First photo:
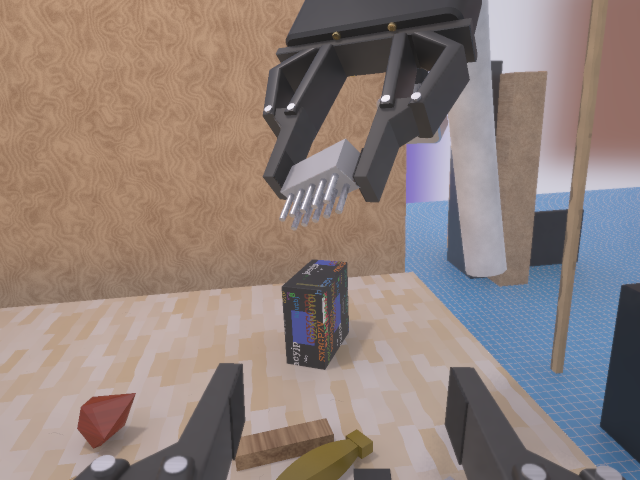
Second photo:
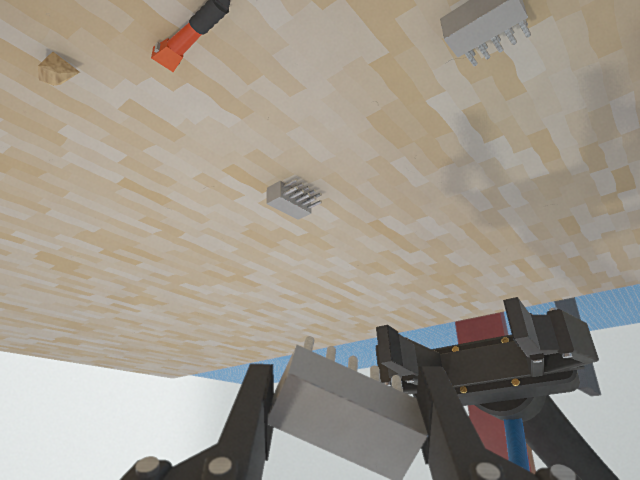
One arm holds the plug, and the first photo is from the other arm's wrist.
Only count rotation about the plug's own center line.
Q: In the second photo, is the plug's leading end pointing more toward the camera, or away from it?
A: away
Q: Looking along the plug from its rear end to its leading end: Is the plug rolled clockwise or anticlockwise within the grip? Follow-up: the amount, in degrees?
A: clockwise, 24 deg
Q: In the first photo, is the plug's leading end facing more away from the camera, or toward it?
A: toward
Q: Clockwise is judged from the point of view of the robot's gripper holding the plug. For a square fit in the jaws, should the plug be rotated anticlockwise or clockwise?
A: anticlockwise
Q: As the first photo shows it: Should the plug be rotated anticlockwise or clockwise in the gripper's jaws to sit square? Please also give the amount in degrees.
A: clockwise, 24 deg
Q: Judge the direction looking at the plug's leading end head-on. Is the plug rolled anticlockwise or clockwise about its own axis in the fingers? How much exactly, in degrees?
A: anticlockwise, 24 deg
